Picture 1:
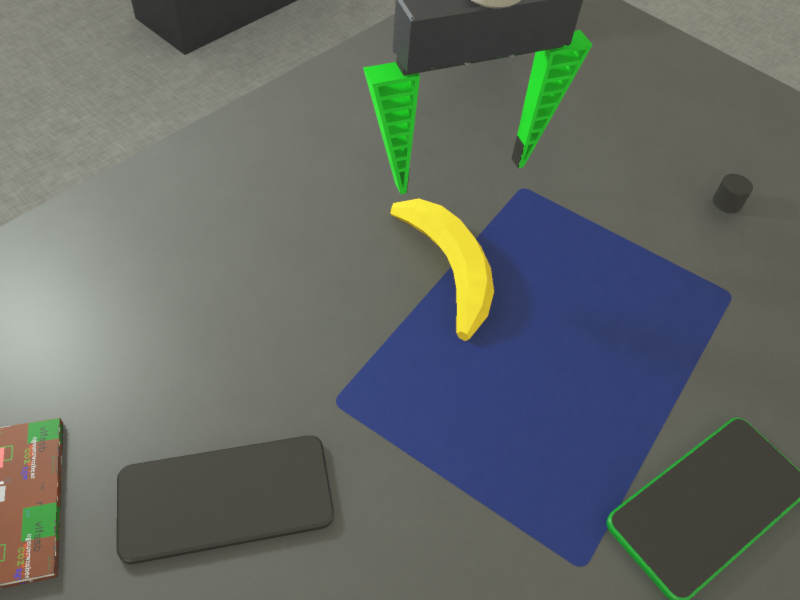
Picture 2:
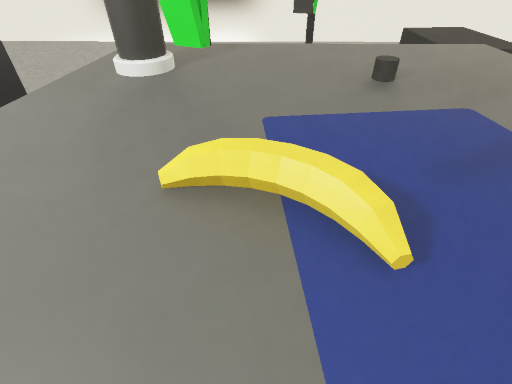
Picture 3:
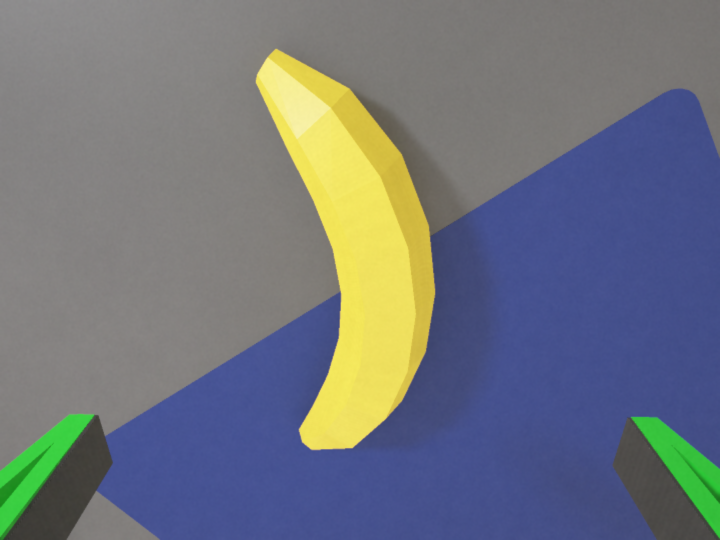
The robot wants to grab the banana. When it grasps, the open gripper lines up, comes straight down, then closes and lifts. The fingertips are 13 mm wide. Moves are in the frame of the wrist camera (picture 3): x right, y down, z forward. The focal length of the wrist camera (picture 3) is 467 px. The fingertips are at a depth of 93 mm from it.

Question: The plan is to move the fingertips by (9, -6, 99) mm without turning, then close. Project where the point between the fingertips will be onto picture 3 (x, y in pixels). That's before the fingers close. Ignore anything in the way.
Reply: (382, 337)

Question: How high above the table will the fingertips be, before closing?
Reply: 10 mm

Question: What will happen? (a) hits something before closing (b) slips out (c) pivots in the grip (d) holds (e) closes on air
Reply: d

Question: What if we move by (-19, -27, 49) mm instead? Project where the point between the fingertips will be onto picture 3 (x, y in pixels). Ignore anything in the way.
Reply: (297, 293)

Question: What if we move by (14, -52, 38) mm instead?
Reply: (411, 203)
